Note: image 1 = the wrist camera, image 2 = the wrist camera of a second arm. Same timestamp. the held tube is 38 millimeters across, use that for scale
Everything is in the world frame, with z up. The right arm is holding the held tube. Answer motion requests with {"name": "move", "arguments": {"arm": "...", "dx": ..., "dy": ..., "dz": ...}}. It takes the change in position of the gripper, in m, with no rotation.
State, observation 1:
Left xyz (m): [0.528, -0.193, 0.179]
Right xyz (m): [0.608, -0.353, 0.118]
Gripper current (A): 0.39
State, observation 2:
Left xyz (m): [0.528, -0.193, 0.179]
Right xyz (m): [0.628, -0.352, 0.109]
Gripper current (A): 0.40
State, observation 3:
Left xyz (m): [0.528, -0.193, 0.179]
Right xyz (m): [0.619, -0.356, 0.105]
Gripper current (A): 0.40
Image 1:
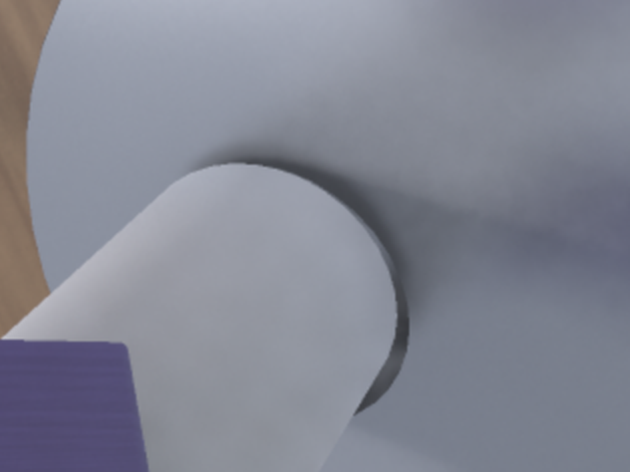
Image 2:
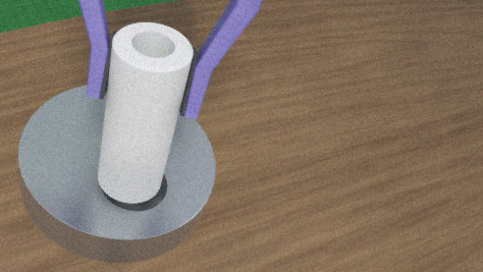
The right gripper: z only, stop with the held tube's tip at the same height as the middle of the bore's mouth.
{"name": "move", "arguments": {"arm": "right", "dx": 0.000, "dy": 0.000, "dz": -0.004}}
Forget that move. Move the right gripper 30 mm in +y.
{"name": "move", "arguments": {"arm": "right", "dx": 0.000, "dy": 0.030, "dz": 0.000}}
